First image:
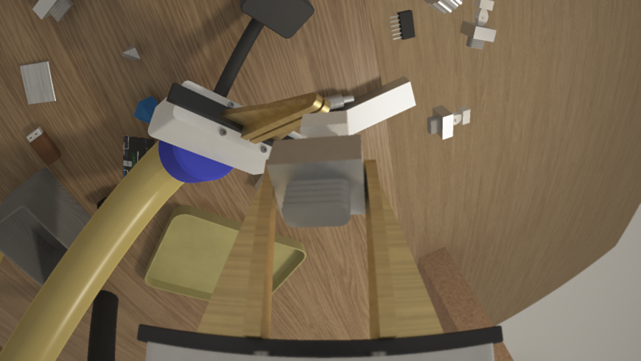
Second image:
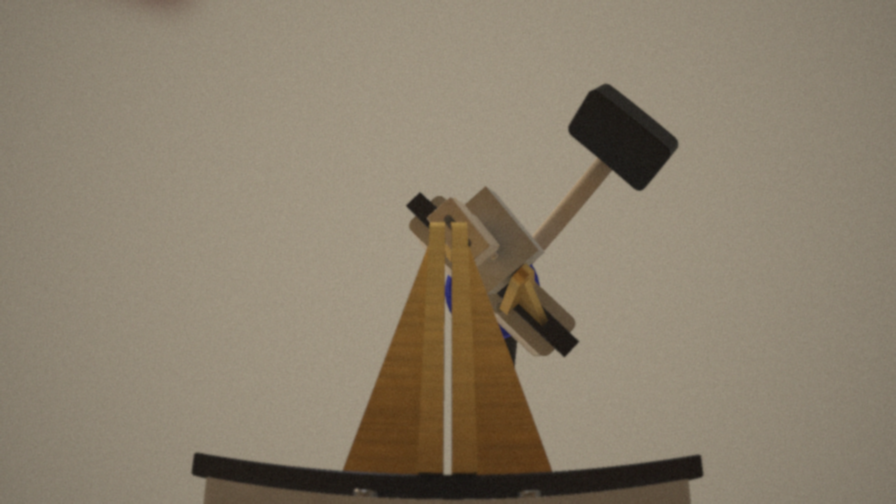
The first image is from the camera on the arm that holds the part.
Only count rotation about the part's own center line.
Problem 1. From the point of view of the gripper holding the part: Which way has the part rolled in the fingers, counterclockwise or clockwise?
Counterclockwise
